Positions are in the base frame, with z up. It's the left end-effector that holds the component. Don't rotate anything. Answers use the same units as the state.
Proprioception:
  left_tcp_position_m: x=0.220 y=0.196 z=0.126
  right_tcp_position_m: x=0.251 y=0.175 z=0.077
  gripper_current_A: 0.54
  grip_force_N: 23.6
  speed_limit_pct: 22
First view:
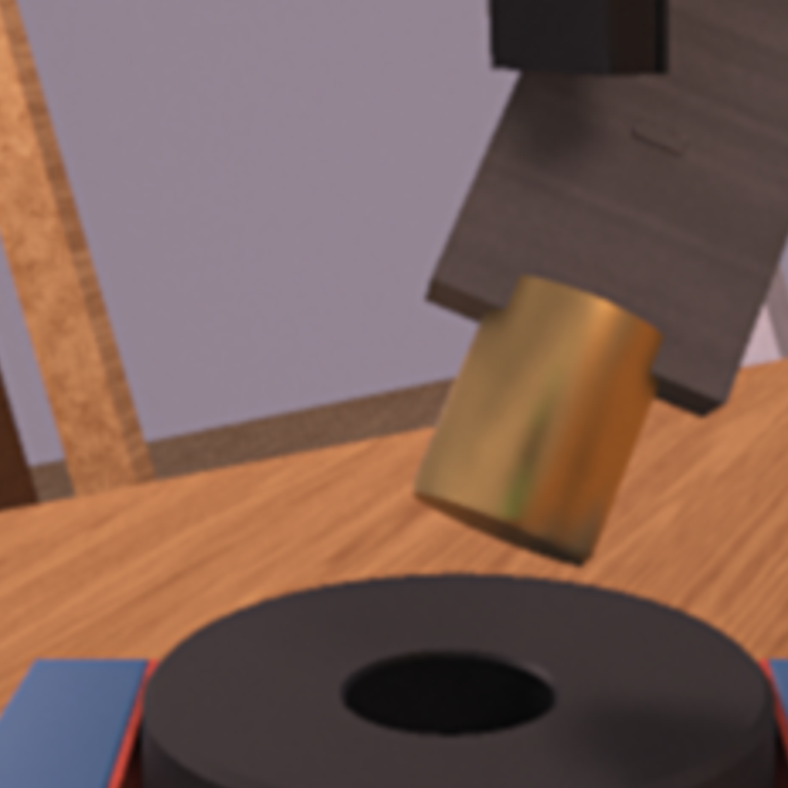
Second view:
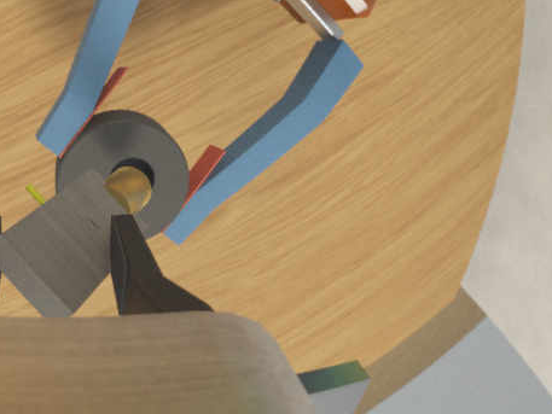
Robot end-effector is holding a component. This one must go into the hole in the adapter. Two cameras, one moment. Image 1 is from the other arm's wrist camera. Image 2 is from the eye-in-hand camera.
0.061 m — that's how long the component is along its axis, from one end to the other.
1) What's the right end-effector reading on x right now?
0.251 m
